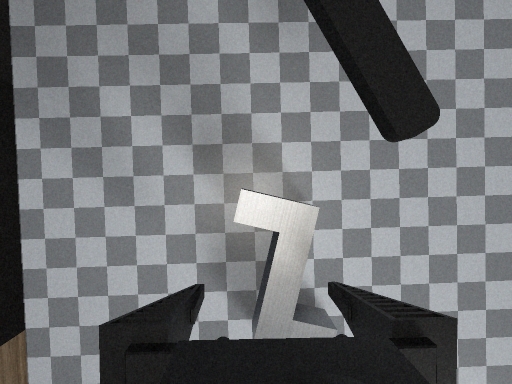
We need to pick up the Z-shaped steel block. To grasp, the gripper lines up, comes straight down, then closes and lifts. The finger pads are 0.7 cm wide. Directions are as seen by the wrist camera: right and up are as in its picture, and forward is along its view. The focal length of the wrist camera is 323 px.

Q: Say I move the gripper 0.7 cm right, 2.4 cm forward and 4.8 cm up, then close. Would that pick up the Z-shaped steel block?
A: No.

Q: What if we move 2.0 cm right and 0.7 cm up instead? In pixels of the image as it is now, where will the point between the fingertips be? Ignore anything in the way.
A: [306, 275]

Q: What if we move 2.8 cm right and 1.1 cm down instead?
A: [320, 309]

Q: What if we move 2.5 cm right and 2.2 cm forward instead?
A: [307, 278]

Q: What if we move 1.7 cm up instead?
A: [266, 257]

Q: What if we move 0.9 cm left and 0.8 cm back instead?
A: [248, 293]
